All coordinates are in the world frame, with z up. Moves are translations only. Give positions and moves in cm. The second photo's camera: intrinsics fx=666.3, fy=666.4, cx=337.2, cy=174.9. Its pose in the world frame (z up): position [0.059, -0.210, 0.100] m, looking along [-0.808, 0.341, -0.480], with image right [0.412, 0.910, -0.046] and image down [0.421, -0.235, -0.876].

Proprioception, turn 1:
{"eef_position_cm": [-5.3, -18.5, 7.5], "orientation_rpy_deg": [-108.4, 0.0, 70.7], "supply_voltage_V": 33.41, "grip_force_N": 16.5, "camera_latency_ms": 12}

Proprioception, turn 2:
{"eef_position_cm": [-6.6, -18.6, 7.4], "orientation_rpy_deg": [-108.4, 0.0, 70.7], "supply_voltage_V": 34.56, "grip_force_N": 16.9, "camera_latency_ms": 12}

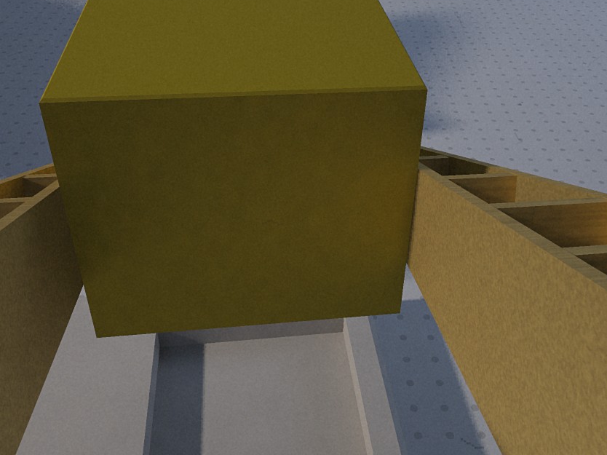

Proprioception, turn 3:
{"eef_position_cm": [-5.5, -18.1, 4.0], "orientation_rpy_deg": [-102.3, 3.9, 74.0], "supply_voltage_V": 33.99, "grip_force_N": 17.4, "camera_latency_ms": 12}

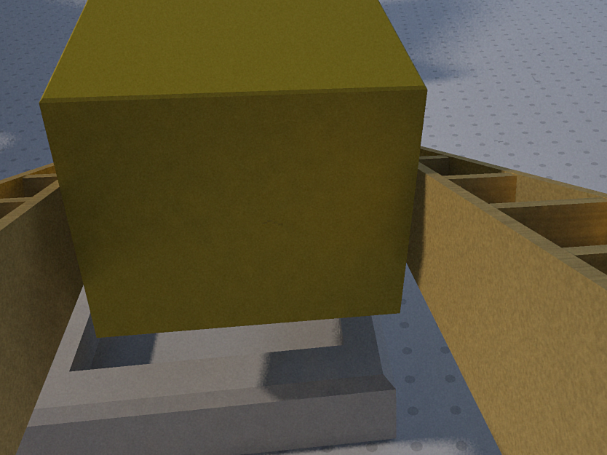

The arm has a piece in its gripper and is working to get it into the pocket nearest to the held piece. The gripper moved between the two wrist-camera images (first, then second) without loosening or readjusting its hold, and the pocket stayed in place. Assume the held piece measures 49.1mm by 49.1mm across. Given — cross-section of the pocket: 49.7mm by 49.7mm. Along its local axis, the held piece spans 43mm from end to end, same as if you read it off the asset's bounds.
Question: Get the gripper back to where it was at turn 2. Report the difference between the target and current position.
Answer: [-1.1, -0.5, 3.4]
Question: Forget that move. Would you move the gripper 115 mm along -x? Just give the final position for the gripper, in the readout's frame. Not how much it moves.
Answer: [-17.0, -18.1, 4.0]
